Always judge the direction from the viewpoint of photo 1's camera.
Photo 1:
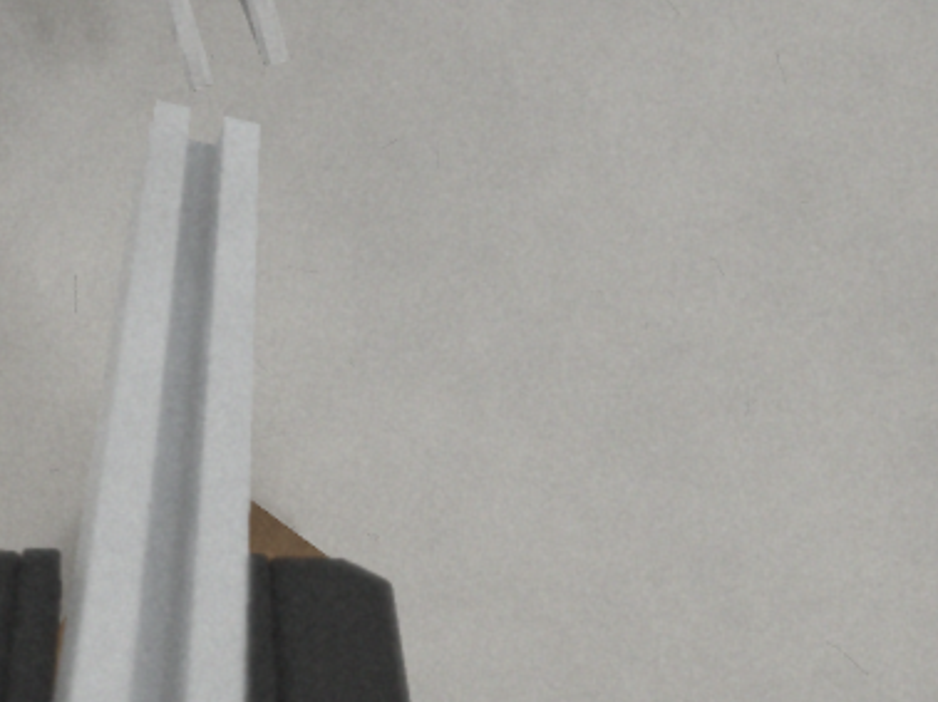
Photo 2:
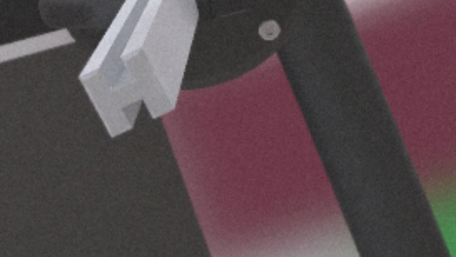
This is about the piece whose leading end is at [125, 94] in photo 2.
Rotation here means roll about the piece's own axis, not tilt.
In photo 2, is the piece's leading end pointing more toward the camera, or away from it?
toward
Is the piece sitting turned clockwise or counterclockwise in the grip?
clockwise
